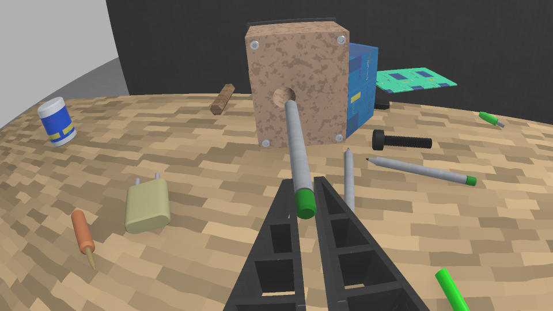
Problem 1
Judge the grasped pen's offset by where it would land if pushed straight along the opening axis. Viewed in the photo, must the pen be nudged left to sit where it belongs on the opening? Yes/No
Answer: Yes
